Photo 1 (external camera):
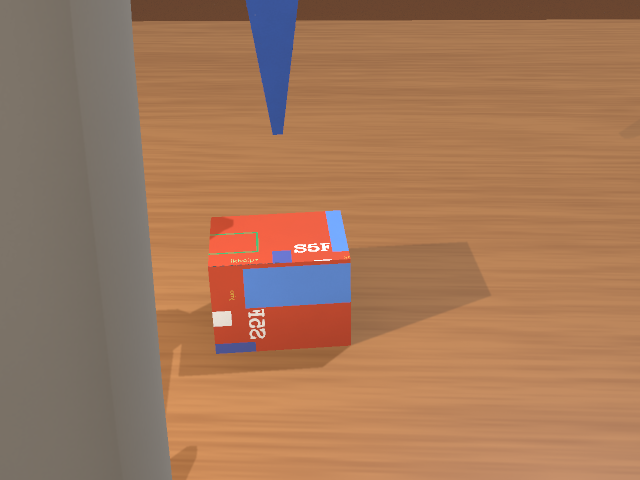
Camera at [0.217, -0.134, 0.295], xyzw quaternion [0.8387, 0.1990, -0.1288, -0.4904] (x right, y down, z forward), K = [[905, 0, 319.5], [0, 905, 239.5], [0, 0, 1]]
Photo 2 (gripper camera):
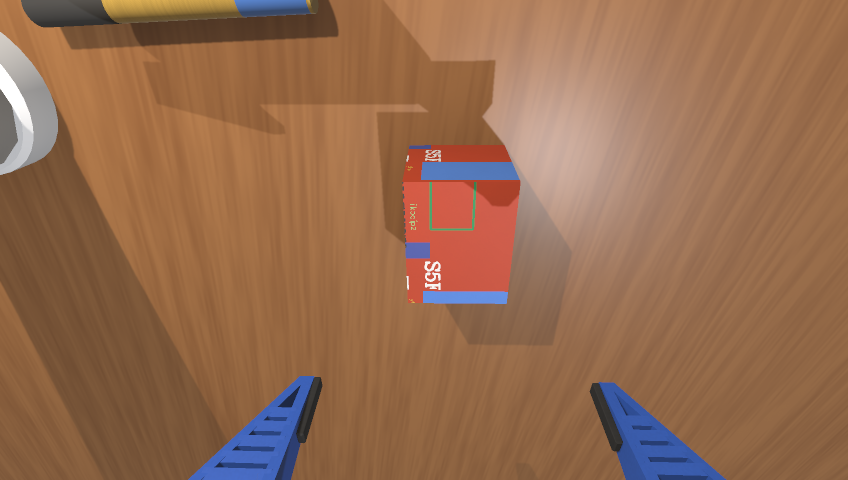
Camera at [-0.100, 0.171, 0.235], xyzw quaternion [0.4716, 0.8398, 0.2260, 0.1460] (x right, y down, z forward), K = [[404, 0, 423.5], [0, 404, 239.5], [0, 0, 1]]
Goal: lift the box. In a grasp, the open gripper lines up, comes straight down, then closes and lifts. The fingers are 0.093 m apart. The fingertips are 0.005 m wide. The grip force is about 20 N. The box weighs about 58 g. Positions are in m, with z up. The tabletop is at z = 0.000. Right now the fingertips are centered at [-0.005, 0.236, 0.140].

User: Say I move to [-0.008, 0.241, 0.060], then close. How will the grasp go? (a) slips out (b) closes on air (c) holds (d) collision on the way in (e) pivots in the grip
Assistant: b

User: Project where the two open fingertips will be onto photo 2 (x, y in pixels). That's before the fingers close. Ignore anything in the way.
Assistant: [370, 255] and [551, 257]

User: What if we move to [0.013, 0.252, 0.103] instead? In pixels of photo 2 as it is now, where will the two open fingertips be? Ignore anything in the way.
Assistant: [358, 349] and [563, 353]

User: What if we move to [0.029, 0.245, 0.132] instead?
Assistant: [313, 417] and [541, 423]

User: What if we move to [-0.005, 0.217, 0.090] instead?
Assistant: [309, 273] and [520, 275]

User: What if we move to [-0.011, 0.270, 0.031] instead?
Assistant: [423, 245] and [581, 247]
